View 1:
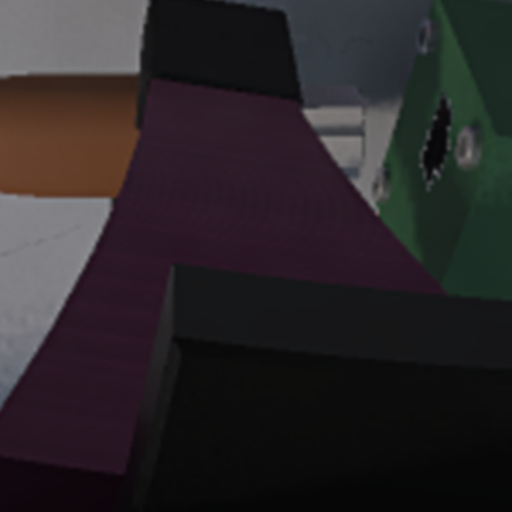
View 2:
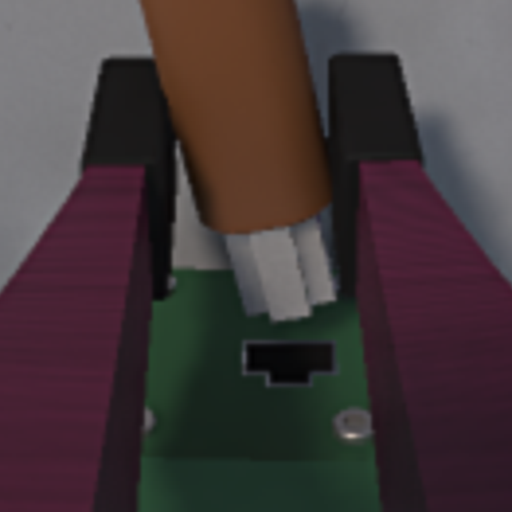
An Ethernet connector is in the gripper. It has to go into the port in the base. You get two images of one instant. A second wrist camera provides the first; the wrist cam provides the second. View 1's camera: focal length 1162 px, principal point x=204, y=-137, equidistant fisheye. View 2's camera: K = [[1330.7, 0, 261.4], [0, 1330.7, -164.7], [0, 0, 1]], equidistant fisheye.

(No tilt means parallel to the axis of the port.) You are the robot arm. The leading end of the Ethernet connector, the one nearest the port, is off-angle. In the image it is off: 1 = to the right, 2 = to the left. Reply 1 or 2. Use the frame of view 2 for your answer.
1
